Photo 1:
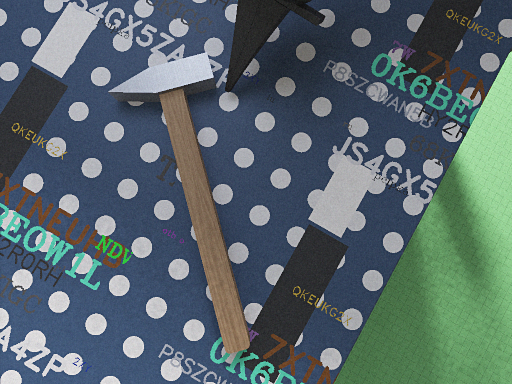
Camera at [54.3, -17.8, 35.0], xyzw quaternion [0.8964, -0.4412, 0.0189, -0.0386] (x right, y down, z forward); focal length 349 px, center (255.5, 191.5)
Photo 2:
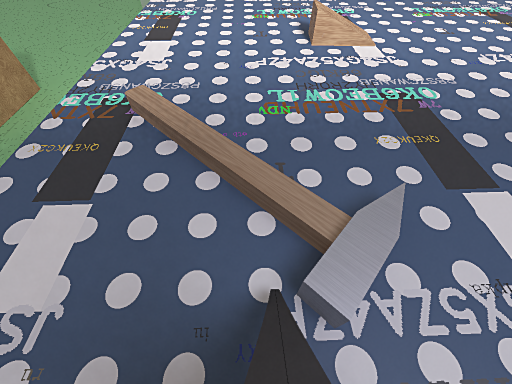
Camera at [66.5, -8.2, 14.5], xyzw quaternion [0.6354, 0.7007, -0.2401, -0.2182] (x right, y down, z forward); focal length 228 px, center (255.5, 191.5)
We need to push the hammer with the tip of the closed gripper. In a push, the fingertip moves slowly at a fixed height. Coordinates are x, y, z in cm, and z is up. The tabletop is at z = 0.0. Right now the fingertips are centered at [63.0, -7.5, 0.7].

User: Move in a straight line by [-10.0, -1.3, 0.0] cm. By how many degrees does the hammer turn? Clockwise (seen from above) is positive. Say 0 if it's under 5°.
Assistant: 19

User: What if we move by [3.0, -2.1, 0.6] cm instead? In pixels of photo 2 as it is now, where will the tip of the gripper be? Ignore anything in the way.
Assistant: [228, 351]

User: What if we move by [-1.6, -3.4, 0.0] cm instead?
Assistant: [221, 260]
